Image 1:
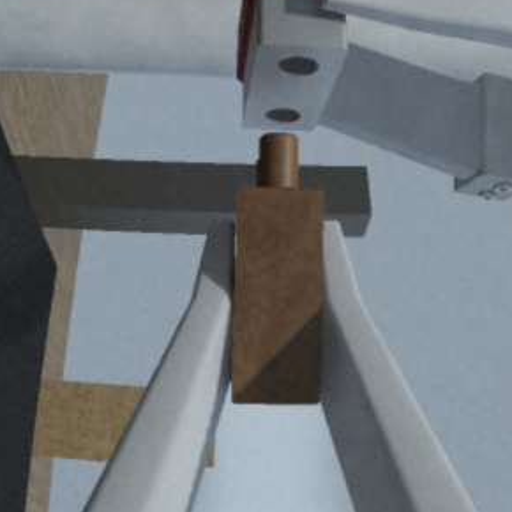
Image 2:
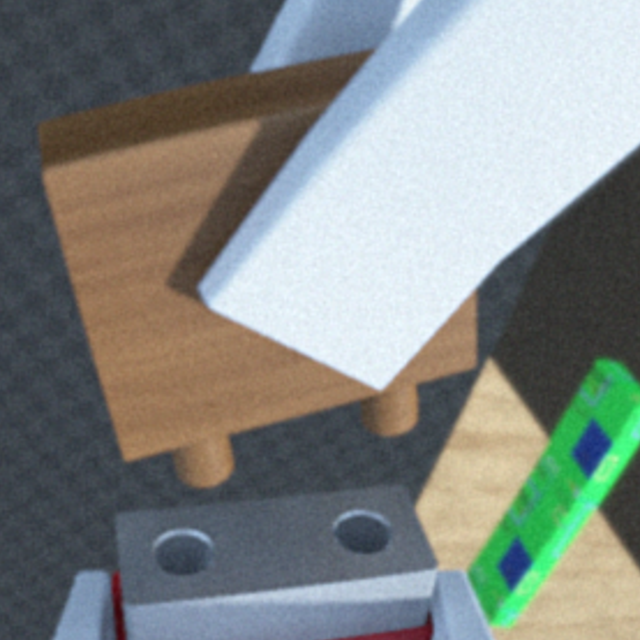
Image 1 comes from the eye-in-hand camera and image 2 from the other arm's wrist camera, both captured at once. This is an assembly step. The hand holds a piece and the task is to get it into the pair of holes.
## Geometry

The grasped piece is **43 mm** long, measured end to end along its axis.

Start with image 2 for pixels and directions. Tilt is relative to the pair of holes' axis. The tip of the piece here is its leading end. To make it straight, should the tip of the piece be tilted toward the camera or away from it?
The tip should be tilted 2° toward the camera.
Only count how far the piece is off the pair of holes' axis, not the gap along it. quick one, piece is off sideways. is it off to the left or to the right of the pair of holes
to the right
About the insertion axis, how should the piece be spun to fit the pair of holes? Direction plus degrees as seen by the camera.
CW 4°
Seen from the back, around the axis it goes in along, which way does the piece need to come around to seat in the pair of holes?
Clockwise
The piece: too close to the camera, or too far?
Too far
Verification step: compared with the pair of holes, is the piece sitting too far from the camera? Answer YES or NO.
YES
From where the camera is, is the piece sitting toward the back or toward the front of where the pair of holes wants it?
back
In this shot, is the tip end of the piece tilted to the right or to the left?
It's tilted to the right.
